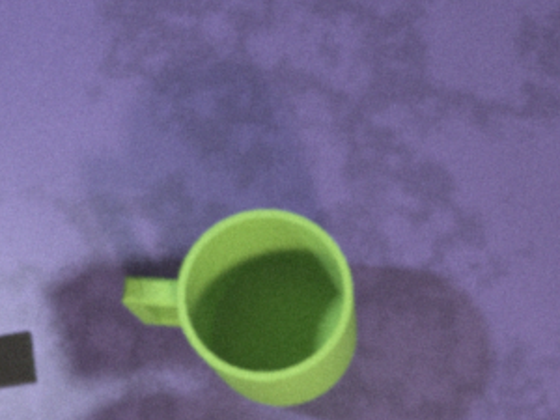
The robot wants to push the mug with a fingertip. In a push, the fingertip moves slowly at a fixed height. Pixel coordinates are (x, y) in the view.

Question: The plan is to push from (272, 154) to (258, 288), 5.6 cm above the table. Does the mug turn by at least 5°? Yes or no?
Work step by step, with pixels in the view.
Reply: In the view, it goes mostly down.
The center of mass is at (262, 315). Projected to the push's height, it's at (257, 305).
The push's line passes through the center of mass.
Pushing down, through the center of mass, slides it with almost no turn.
Answer: No
